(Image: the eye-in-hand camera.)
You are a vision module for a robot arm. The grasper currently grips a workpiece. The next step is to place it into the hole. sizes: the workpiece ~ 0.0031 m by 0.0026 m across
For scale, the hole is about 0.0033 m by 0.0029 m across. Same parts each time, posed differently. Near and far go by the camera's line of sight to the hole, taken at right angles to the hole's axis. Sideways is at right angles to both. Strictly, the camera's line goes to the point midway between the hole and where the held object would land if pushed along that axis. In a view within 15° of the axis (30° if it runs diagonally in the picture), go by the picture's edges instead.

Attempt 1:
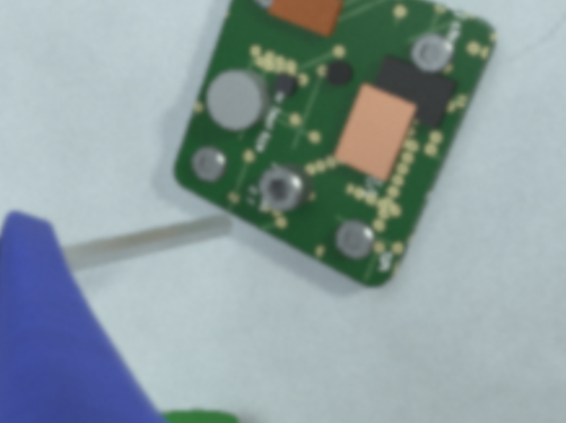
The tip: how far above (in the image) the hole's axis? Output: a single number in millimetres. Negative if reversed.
-1.6
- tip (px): [223, 224]
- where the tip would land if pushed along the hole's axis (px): [248, 214]
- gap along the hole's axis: 7.2 mm

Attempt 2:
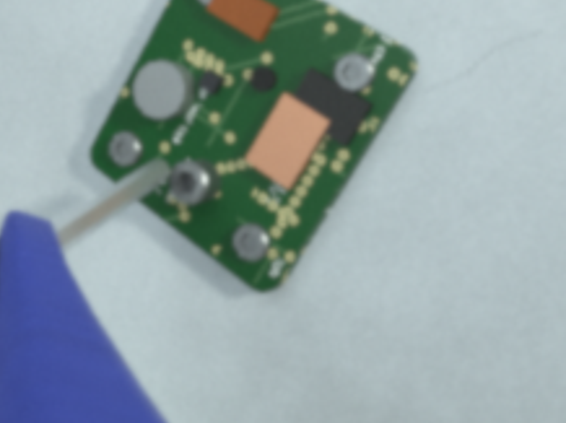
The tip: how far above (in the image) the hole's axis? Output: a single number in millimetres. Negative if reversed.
+2.1
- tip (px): [159, 169]
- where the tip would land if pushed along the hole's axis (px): [168, 168]
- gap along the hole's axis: 2.4 mm

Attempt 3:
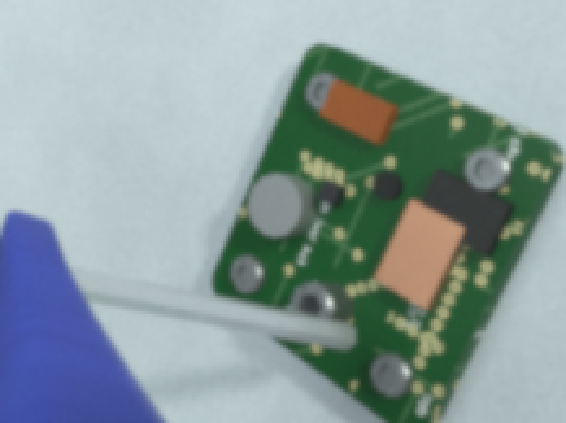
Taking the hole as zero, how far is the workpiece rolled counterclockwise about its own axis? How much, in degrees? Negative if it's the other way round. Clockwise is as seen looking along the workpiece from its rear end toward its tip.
-24
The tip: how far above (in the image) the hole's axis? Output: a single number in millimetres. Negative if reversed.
-3.5
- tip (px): [347, 336]
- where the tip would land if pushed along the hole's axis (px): [352, 336]
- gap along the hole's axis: 1.1 mm

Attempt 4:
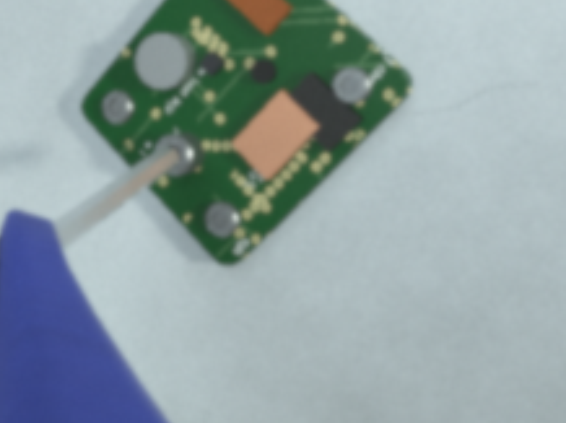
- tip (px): [168, 156]
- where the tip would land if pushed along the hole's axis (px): [190, 151]
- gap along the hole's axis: 6.9 mm

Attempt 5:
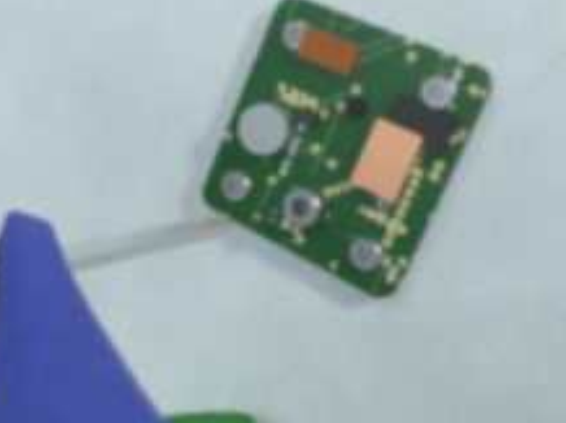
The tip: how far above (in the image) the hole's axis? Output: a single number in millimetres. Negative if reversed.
0.0
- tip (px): [223, 224]
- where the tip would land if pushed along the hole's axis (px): [300, 207]
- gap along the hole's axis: 26.7 mm

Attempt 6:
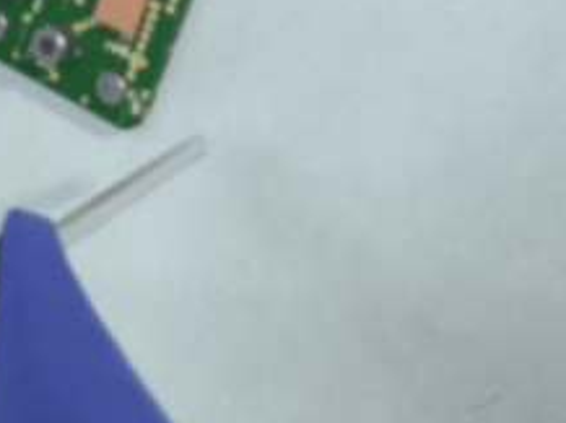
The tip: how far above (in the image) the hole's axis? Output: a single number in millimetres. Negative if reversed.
-20.1
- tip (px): [199, 144]
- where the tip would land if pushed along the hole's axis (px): [219, 132]
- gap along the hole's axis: 6.7 mm

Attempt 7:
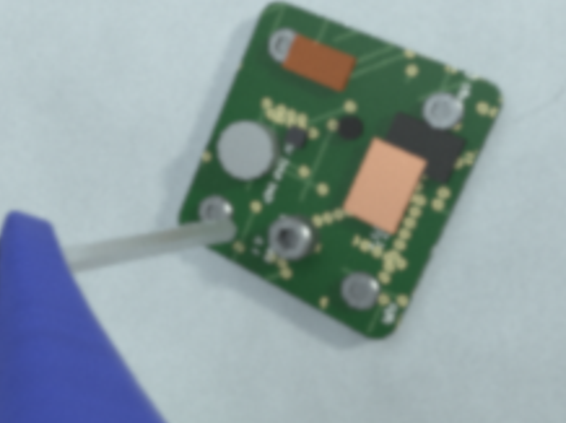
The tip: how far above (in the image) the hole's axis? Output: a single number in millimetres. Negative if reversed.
+3.2
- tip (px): [226, 229]
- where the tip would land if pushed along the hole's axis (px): [255, 222]
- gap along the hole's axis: 10.1 mm

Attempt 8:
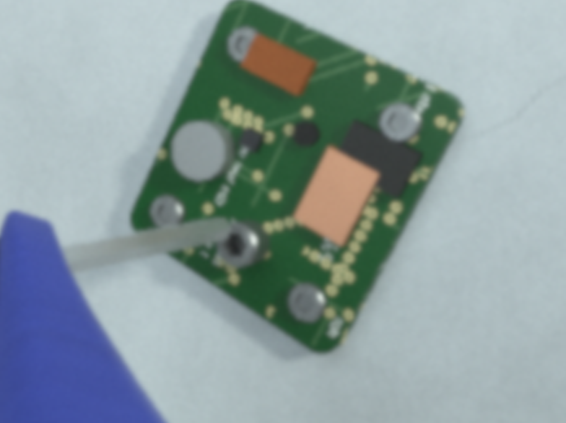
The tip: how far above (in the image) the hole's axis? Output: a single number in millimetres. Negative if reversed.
+2.4
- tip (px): [221, 228]
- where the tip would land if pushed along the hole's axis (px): [228, 227]
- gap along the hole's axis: 2.1 mm
